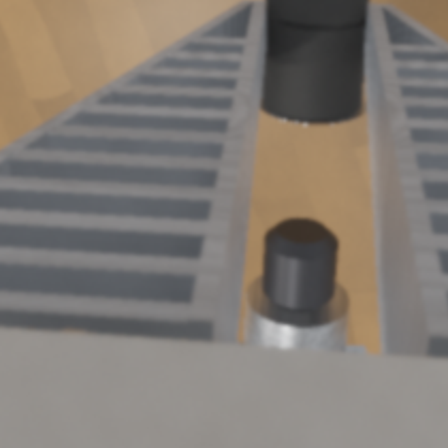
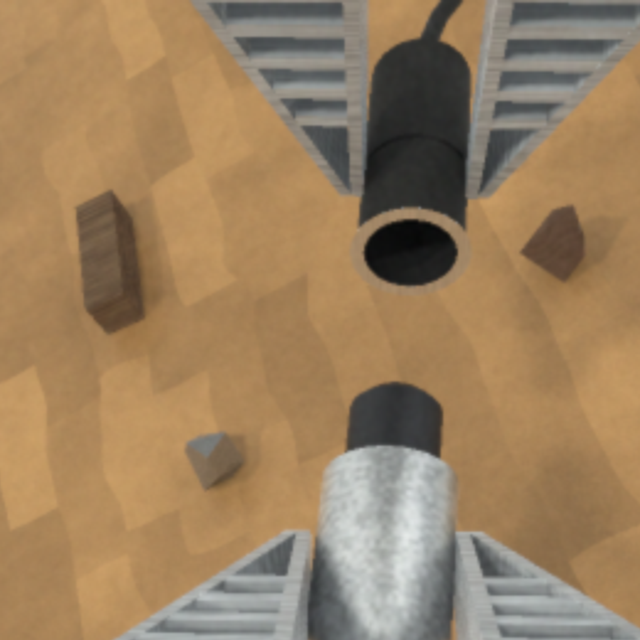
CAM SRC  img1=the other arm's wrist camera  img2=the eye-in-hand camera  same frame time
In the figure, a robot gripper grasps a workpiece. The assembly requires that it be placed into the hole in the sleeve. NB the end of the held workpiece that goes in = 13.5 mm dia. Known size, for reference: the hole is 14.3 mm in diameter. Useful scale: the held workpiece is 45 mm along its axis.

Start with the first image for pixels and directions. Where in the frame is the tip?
[302, 230]
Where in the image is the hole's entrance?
[311, 102]
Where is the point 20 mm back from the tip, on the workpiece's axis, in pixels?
[295, 324]
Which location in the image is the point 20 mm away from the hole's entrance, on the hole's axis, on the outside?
[306, 209]
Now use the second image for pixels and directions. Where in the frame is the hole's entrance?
[410, 253]
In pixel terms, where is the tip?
[396, 401]
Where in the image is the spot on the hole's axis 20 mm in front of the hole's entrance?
[403, 359]
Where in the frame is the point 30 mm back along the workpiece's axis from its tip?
[381, 586]
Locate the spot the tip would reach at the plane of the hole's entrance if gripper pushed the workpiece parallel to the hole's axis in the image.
[405, 265]
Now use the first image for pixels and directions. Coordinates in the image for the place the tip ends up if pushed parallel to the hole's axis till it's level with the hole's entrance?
[308, 96]
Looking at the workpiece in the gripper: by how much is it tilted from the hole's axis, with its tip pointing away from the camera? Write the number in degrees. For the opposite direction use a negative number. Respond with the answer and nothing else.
0
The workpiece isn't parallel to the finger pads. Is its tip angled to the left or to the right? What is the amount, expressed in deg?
Right, 4°
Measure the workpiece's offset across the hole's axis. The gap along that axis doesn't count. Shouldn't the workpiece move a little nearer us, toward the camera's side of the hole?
Yes
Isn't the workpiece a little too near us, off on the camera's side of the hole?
No
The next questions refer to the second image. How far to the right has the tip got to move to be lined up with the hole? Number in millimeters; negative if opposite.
0.6
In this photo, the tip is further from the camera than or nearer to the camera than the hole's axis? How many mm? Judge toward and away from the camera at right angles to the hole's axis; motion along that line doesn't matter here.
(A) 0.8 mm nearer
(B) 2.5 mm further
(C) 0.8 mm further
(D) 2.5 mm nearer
B
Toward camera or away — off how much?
2.5 mm away from the camera.
